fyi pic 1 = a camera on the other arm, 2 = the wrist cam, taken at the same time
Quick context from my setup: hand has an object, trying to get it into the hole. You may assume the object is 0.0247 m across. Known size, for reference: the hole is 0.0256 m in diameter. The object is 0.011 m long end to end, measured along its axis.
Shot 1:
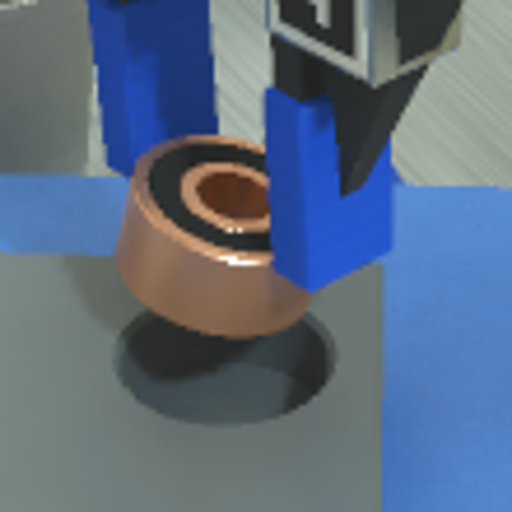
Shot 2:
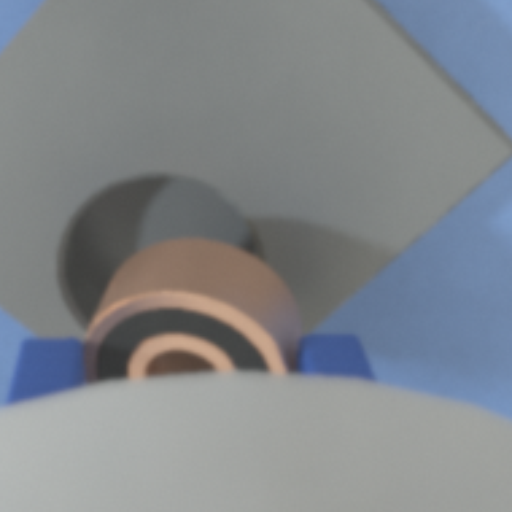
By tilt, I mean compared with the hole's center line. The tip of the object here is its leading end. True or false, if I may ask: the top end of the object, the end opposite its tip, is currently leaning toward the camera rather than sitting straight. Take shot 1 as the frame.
True

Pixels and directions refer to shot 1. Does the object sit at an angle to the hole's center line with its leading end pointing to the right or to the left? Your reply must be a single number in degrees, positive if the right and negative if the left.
-13

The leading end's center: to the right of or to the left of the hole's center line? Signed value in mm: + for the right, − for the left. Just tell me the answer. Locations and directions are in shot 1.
-1.0

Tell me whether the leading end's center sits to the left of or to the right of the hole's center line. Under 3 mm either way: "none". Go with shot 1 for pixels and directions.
none

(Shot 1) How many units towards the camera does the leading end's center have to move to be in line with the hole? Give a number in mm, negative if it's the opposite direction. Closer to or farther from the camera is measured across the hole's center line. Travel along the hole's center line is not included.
6.2

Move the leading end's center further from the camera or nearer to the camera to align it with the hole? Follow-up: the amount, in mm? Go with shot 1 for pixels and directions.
nearer, 6.2 mm
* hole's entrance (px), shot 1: (225, 354)
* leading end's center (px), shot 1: (214, 269)
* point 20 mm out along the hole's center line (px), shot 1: (221, 217)
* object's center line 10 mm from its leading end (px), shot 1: (232, 204)
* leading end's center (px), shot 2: (202, 323)
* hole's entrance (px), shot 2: (160, 271)
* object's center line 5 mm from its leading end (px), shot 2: (194, 348)
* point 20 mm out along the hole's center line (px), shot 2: (153, 348)
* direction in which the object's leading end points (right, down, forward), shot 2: [0.23, -0.55, 0.80]
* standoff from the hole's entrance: 8.3 mm
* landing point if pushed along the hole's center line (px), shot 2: (202, 292)
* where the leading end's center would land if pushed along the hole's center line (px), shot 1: (216, 324)

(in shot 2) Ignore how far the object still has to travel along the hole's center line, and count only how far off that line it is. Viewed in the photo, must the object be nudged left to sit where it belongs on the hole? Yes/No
Yes
